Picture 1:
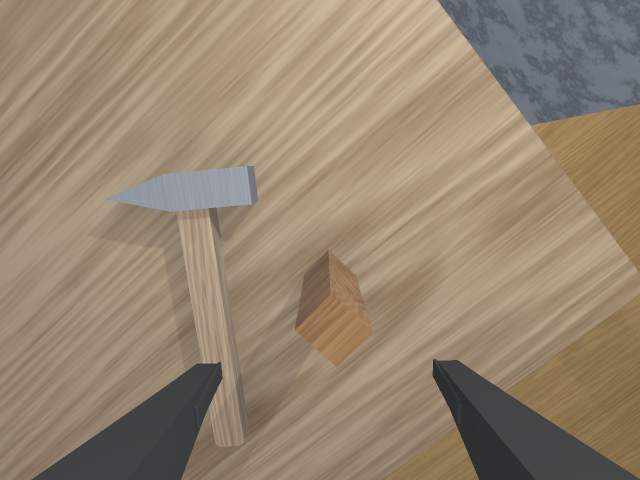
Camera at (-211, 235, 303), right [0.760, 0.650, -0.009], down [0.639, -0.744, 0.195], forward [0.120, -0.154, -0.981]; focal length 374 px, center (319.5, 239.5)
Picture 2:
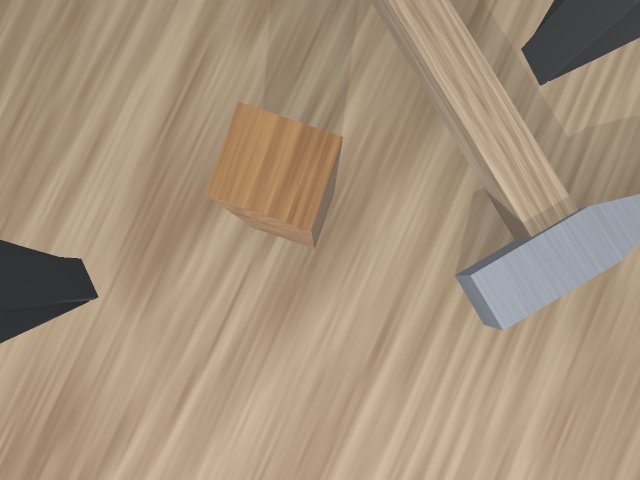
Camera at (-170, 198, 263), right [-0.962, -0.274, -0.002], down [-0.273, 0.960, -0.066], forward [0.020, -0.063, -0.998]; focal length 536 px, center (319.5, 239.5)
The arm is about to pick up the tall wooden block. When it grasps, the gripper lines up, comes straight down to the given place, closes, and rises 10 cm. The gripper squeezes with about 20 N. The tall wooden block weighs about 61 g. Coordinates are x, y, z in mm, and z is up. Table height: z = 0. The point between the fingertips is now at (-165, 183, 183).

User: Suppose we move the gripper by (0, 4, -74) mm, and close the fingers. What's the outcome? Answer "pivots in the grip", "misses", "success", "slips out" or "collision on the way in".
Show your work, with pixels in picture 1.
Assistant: Open fingertips: (263, 292) and (399, 290)
Their height above the table: 108 mm
Way in: clear.
The fingers overlap it by 2 mm from their tips.
They meet a corner or a slope.
That's too steep for friction to hold.
Answer: slips out

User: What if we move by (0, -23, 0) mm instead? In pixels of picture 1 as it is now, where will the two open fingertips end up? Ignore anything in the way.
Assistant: (183, 413) and (388, 410)

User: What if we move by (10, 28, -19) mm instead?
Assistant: (298, 308) and (486, 305)

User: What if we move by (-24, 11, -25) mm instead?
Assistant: (207, 283) and (391, 280)

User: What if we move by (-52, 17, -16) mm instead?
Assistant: (149, 230) and (349, 226)

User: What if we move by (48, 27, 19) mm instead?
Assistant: (384, 436) and (628, 434)

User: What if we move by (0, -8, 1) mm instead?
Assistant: (207, 387) and (418, 384)

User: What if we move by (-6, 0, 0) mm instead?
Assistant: (208, 359) and (420, 357)

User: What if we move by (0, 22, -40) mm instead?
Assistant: (275, 288) and (441, 285)
